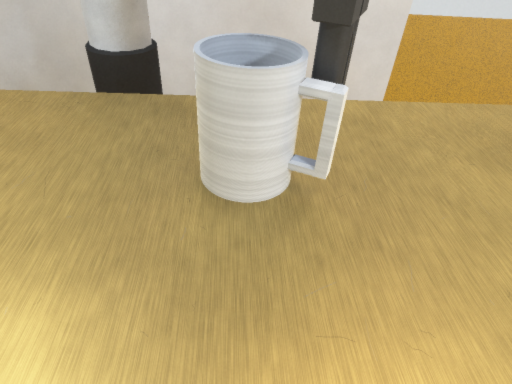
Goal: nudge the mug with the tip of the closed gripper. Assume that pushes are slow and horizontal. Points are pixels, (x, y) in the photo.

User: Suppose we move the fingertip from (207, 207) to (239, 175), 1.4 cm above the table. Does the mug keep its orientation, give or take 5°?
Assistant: Yes.
